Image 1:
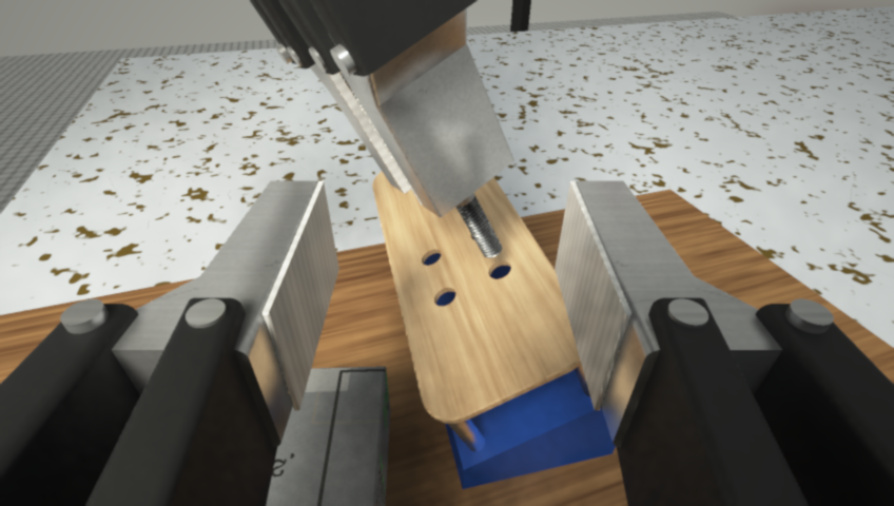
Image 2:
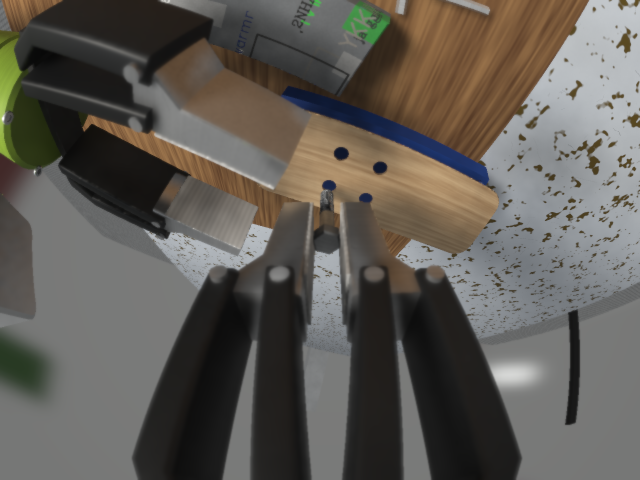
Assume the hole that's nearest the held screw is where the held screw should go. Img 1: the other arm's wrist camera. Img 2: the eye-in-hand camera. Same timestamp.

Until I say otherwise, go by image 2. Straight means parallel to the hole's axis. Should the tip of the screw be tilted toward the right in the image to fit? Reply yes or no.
yes
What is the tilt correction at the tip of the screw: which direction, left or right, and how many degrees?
Right, 5.5°
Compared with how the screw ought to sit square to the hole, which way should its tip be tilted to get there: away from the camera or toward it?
Toward it
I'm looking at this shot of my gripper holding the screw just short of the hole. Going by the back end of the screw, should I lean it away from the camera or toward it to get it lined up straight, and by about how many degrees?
Away from the camera, 1.5°
